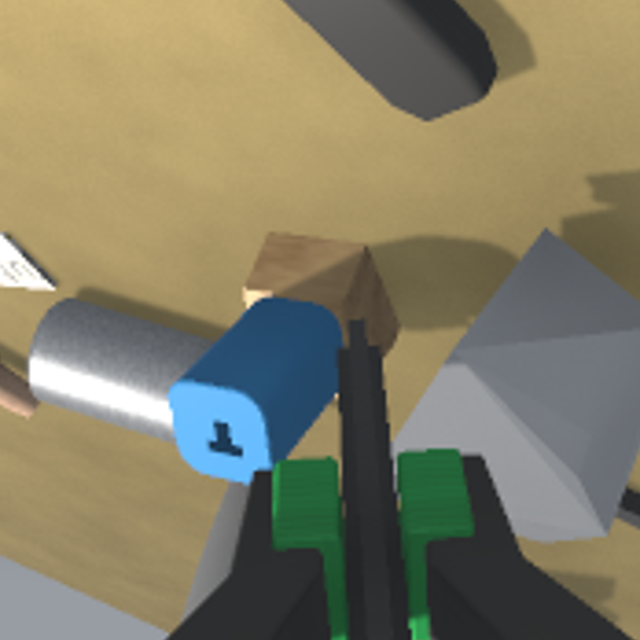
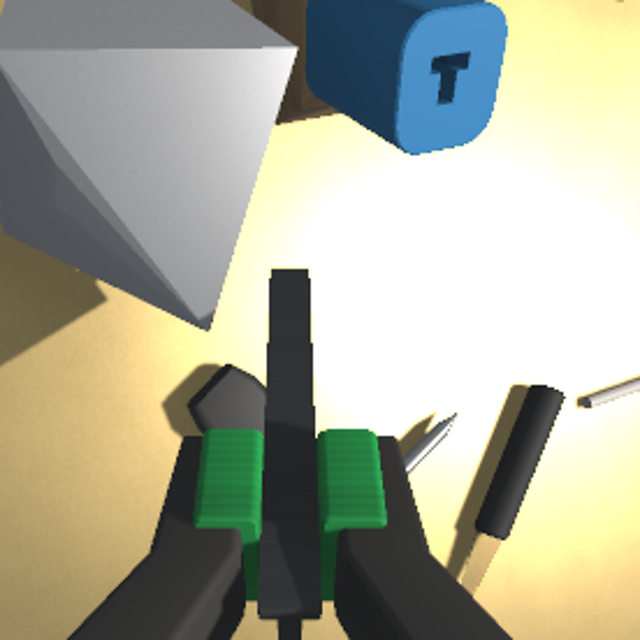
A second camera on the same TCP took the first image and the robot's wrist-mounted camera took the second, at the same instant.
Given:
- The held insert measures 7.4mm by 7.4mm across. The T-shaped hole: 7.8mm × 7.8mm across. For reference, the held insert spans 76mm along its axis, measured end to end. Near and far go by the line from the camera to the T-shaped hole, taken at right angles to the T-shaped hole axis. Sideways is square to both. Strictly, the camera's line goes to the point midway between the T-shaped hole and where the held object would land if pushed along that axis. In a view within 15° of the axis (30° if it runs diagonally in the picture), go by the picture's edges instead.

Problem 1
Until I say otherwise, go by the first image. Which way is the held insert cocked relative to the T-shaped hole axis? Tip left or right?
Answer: Left
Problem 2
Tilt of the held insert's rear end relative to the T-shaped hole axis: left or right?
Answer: Right
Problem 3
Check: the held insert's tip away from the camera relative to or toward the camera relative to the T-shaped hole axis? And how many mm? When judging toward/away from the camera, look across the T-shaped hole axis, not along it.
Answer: 43.8 mm toward
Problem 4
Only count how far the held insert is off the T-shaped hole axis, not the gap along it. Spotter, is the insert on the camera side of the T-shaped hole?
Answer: Yes
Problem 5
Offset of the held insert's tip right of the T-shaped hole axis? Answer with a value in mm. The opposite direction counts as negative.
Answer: 6.8
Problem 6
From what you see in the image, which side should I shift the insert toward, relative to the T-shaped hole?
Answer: The left
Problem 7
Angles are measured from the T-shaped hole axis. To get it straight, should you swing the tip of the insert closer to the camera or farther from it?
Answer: closer
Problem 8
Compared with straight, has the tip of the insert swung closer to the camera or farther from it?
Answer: farther
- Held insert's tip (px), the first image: (357, 337)
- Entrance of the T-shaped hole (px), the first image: (223, 438)
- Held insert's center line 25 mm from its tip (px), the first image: (363, 418)
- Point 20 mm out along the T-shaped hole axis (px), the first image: (170, 498)
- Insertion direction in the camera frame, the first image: [0.44, -0.55, 0.71]
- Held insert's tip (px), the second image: (289, 284)
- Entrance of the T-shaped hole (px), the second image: (448, 80)
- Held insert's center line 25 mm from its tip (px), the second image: (289, 365)
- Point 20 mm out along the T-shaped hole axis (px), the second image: (521, 114)
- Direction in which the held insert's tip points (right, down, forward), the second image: [0.00, -0.74, 0.68]
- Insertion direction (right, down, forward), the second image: [-0.44, -0.64, 0.63]
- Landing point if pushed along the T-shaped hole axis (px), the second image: (284, 278)
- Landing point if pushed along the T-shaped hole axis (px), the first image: (363, 330)
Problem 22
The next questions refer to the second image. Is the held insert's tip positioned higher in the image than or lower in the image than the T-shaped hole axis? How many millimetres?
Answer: 43.7 mm lower
